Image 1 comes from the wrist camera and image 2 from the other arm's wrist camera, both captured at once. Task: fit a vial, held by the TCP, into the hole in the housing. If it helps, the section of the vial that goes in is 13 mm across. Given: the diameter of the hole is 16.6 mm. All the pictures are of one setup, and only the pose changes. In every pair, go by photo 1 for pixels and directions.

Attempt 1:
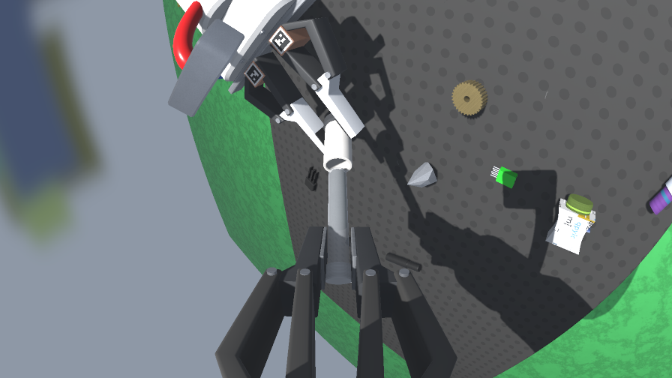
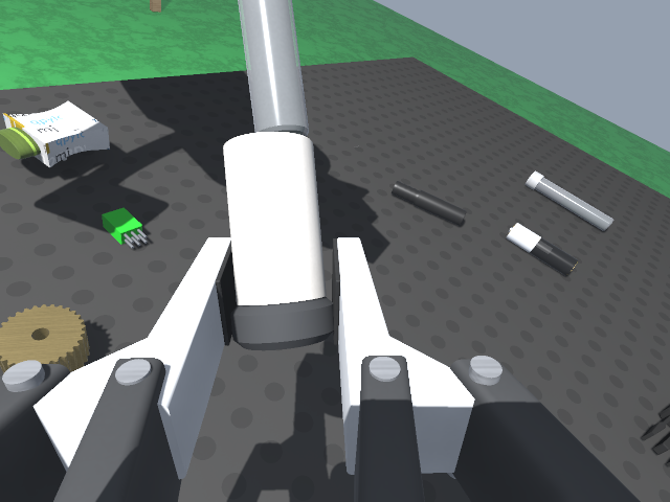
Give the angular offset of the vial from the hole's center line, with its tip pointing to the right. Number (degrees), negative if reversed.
-1

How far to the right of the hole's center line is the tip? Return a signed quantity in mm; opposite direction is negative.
-0.2

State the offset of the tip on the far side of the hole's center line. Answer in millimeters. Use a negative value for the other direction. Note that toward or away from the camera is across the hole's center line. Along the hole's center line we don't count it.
4.4
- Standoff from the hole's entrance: 2.4 mm

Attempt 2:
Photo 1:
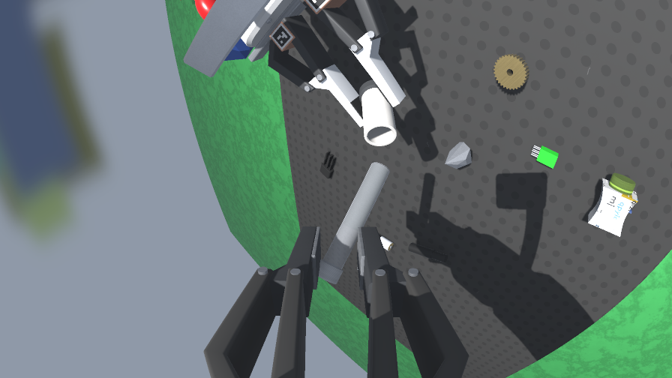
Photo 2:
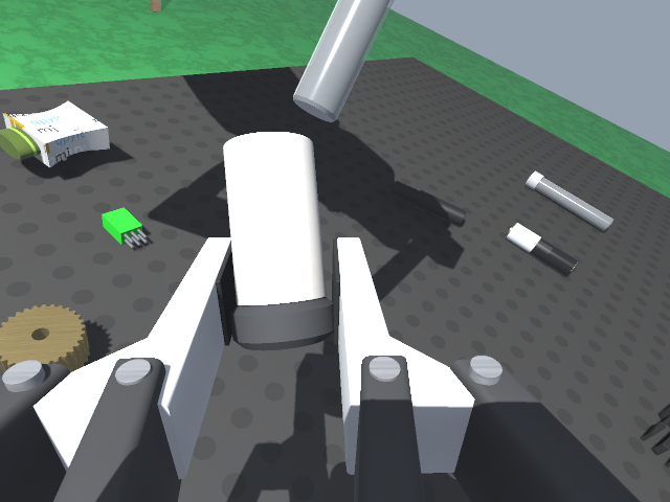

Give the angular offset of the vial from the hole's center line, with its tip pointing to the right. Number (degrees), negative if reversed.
29

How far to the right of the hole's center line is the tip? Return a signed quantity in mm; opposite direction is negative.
-1.7

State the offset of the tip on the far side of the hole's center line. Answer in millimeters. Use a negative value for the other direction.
16.8
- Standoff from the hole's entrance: 12.0 mm

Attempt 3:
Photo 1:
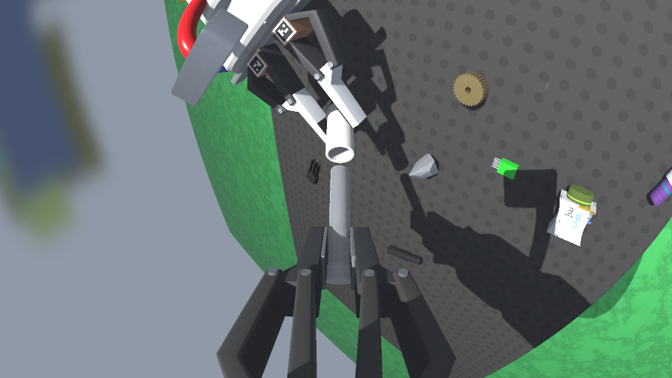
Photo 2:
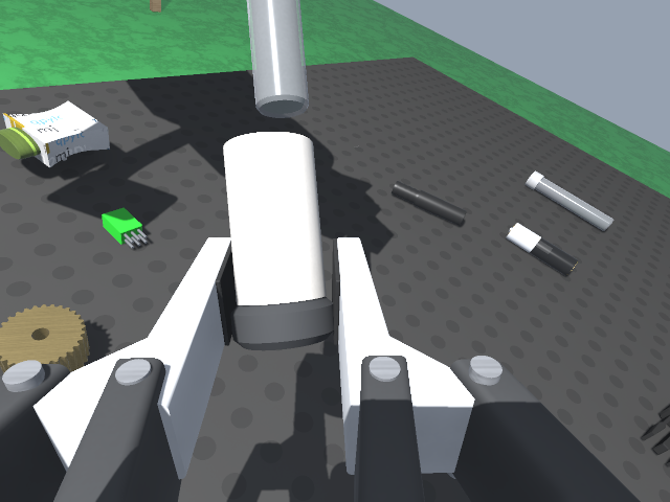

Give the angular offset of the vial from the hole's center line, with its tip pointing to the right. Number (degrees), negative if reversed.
0

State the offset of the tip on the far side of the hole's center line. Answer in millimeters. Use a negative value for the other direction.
5.3
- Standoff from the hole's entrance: 9.7 mm
